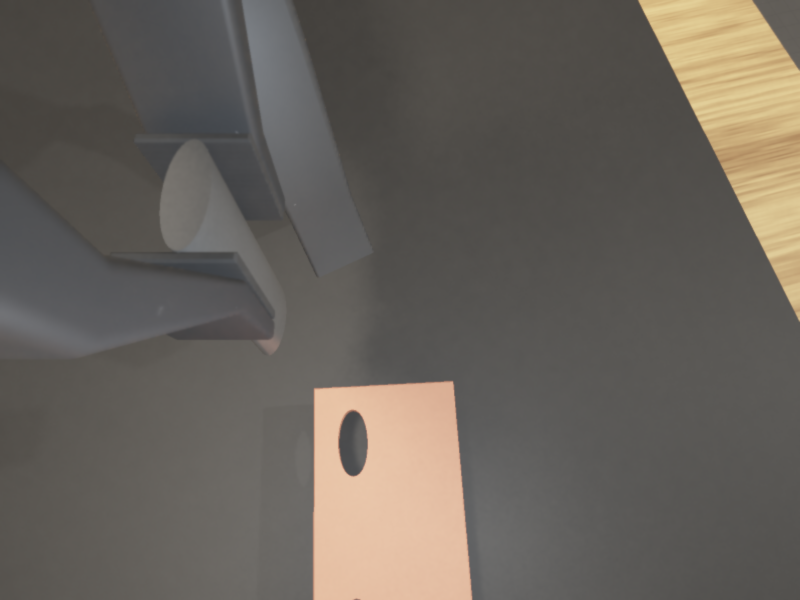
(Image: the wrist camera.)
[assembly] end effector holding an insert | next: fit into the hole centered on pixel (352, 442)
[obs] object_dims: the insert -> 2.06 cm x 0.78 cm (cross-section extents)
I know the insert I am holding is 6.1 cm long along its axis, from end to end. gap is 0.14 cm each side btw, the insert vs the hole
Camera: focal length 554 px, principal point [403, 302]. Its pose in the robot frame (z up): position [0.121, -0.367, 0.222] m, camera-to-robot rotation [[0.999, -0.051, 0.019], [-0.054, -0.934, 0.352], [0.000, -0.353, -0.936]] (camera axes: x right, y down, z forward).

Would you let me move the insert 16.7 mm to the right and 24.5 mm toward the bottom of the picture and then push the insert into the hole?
Not yet. Turn the insert 3° anticlockwise, as seen from its top. Then make that move, and slide it straight in.

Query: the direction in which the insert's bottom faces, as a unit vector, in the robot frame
[0.00, 0.00, -1.00]

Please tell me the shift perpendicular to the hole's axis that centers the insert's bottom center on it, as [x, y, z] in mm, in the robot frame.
[15.4, -25.4, 0.0]

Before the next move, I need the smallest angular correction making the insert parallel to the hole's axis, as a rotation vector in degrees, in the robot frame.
[0, 0, 0]

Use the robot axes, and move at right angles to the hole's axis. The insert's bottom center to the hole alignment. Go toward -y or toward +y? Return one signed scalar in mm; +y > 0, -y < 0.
-25.4

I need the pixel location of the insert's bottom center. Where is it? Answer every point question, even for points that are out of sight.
[271, 317]

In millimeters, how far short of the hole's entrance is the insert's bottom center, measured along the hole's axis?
Hard to tell from nearly end-on: roughly 62 to 84 mm. A side view would help.

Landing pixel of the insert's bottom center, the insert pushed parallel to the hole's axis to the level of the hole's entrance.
[310, 375]

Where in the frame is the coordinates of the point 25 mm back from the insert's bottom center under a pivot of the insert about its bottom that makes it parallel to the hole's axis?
[245, 280]

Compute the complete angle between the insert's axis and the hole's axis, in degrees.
0
